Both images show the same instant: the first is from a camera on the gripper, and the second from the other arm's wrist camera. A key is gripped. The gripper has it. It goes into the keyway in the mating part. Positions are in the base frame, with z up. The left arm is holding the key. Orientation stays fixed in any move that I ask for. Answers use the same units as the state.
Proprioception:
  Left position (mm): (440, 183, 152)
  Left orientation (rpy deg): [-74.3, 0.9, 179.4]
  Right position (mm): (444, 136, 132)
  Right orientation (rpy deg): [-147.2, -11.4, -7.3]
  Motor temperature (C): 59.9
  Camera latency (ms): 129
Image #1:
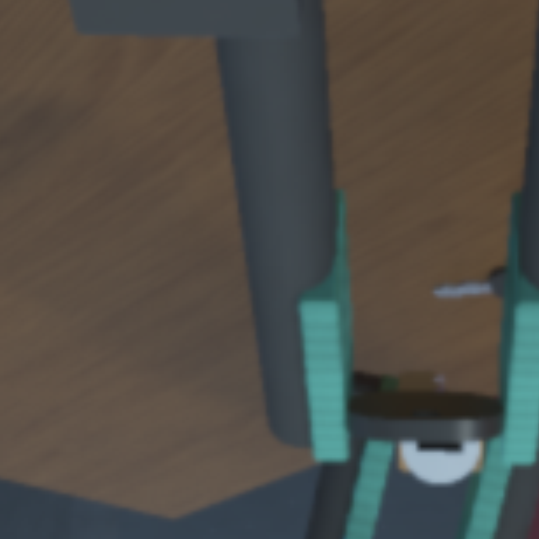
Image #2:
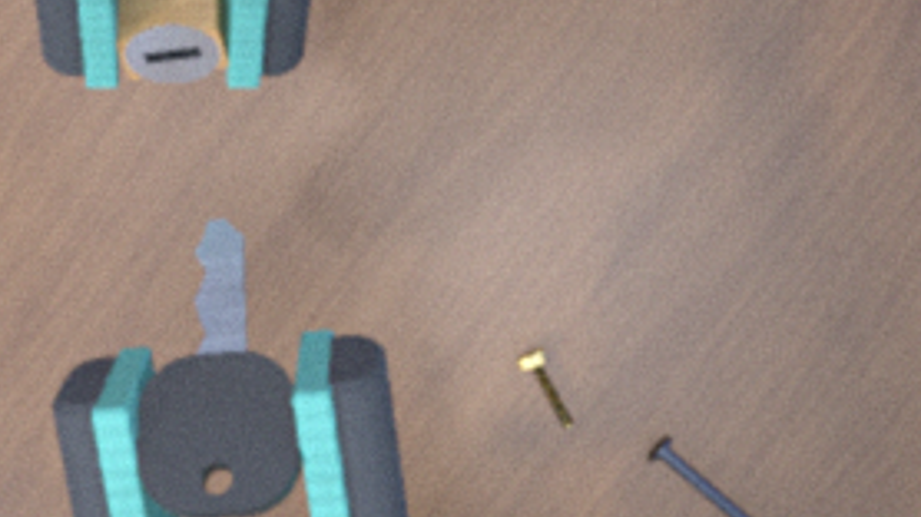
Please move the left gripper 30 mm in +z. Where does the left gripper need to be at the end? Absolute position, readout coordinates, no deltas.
(440, 183, 182)
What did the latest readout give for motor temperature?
59.9 C
